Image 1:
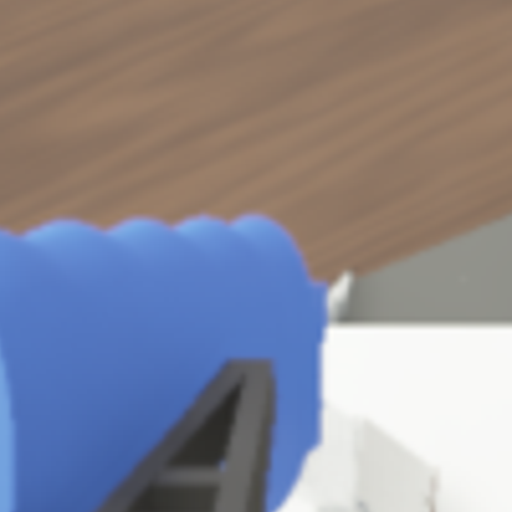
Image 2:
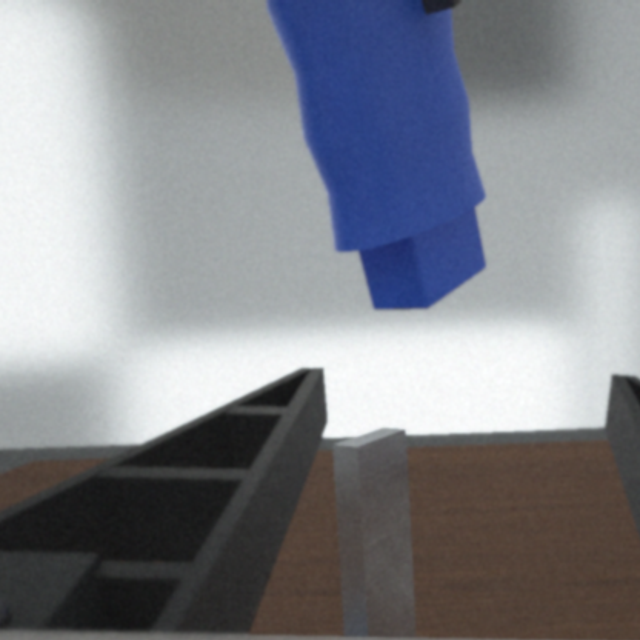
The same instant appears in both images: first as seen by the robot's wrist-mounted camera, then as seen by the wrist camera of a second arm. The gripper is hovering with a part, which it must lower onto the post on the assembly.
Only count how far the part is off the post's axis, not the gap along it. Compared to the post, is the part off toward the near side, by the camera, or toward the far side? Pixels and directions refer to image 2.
Toward the near side, 8 mm.
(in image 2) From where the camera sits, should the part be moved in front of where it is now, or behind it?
behind
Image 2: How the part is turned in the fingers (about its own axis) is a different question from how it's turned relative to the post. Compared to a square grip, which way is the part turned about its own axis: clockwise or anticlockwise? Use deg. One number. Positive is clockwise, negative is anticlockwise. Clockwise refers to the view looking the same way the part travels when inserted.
2
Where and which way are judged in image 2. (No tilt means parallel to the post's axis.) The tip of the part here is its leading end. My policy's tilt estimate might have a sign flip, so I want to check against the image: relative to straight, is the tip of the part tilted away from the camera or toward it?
The tip is tilted away from the camera.
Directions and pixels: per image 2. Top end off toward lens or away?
toward
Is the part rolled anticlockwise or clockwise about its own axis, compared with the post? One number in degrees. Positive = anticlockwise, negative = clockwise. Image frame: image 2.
-2
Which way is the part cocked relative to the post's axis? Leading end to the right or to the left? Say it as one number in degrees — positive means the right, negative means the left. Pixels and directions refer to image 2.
11
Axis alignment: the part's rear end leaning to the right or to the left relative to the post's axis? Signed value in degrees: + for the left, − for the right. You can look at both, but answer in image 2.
11
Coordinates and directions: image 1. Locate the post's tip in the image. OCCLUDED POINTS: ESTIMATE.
(240, 406)
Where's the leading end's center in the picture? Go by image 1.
(283, 364)
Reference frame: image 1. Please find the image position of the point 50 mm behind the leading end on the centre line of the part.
(116, 416)
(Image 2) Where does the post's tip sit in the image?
(371, 436)
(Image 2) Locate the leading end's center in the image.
(433, 288)
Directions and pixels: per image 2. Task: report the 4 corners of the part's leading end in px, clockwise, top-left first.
(371, 310), (436, 270), (488, 267), (428, 309)
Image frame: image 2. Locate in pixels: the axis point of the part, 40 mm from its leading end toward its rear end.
(377, 42)
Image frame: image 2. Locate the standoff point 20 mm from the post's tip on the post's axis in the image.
(365, 333)
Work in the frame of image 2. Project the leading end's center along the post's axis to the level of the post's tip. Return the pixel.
(439, 441)
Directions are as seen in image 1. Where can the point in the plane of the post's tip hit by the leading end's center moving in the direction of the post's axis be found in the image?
(340, 405)
